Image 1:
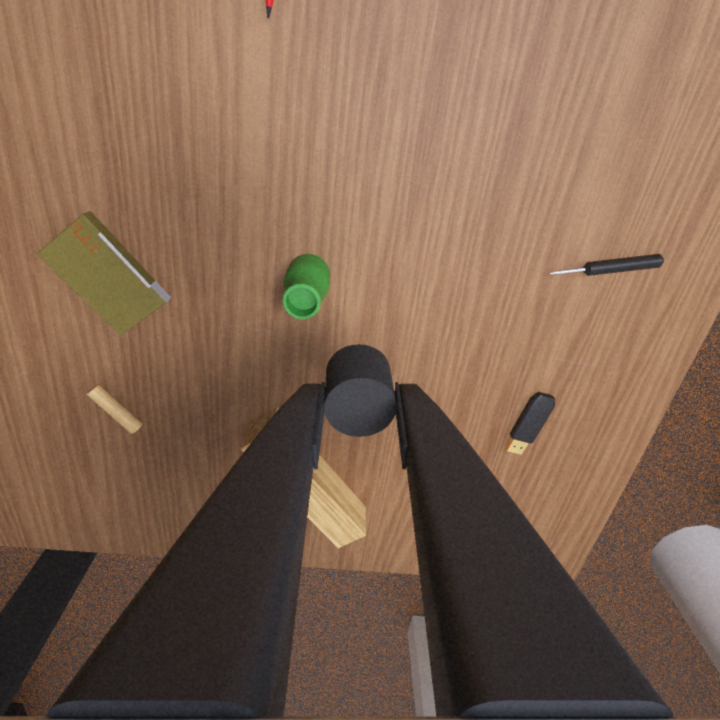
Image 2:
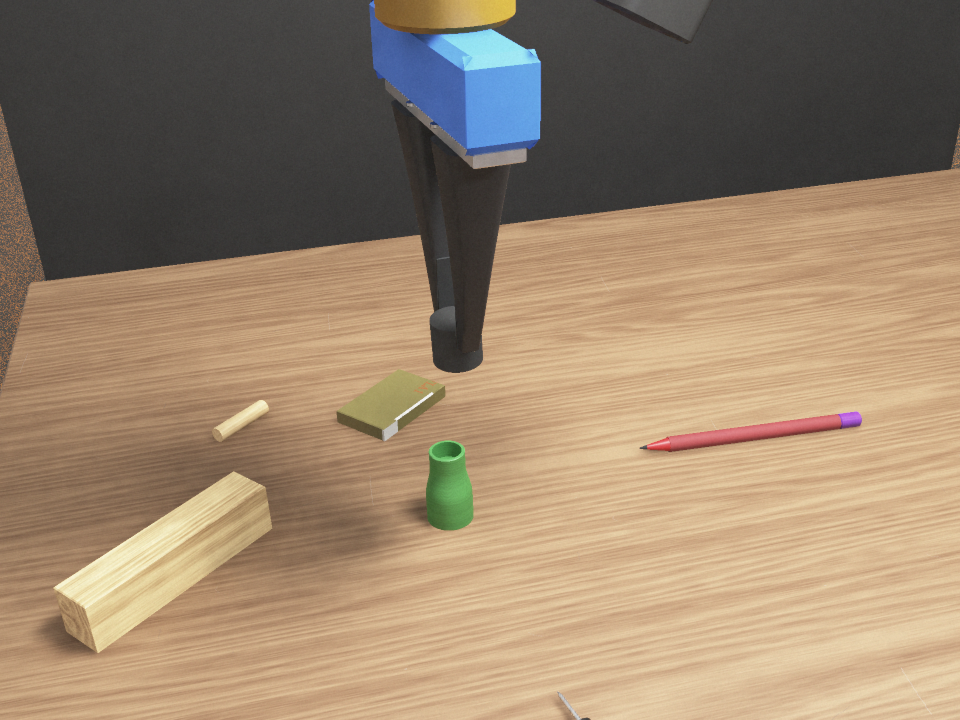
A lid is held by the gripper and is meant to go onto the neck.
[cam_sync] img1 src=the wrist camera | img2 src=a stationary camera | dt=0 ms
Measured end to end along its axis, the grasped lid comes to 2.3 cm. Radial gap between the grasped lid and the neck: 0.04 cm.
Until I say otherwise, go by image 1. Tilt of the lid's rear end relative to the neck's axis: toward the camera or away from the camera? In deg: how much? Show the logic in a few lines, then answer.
If it were straight, the lid would be seen about 30° from end-on
It's seen about 32° from end-on
Its rear end leans 32 - 30 = 2° away from the camera, so its leading end points toward the camera
Answer: away, 2 degrees

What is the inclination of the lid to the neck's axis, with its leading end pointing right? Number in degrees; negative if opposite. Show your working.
Leading end at [358, 372]
20 mm back along its center line: [360, 403]
If it were straight, that would be at [358, 401]
The difference has a component of 1.8 px right
At about 2.92 px/mm, that's 1.8 / 2.92 = 0.6 mm
Its rear end leans asin(0.6 / 20) = 2° that way, so its leading end points left
Answer: -2

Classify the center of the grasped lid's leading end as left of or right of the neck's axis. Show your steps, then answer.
Leading end at [358, 372], neck at [301, 302]
Gap along the axis ≈ 72.0 mm
Pushed straight on, it lands at [356, 302]
Its miss has a component of 54.7 px right
Scale that way ≈ 1.94 px/mm
Offset = 54.7 / 1.94 = 28.2 mm
Answer: right
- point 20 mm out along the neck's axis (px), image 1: [297, 317]
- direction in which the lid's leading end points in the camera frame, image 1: [-0.04, -0.51, 0.86]
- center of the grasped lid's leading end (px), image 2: [458, 359]
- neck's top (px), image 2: [446, 450]
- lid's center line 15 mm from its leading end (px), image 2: [456, 333]
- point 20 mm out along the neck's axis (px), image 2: [444, 419]
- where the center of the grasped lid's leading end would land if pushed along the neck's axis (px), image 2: [464, 479]
